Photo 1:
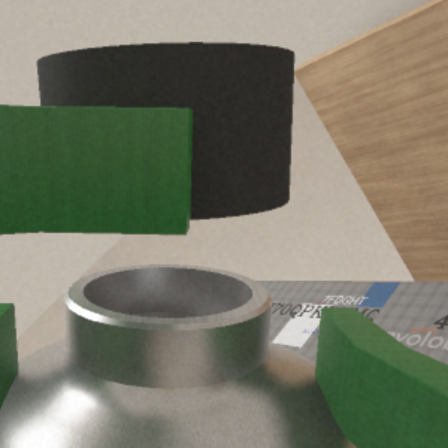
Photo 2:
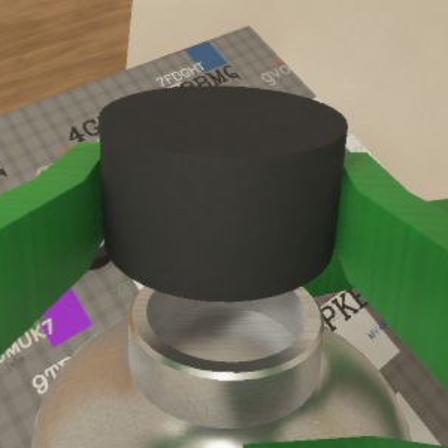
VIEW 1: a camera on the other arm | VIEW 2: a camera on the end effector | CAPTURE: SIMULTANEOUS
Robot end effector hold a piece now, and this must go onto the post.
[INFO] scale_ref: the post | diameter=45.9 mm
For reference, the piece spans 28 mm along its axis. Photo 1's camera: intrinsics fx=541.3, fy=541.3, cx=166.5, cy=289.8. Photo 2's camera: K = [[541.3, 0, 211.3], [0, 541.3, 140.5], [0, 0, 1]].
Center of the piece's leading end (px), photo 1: (169, 201)
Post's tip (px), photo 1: (167, 289)
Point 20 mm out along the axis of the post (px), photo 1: (169, 199)
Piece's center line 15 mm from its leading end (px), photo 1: (167, 129)
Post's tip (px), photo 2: (226, 307)
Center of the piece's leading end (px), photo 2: (218, 234)
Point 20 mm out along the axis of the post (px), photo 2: (229, 231)
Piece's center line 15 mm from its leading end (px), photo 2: (220, 172)
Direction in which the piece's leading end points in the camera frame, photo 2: [-0.03, 0.94, 0.33]
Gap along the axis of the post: 19 mm
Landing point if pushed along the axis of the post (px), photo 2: (216, 307)
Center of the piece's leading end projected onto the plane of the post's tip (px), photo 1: (168, 286)
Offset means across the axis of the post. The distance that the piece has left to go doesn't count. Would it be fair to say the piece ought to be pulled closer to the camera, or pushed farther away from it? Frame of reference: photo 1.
pulled
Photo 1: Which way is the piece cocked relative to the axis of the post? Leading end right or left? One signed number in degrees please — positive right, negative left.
2.4
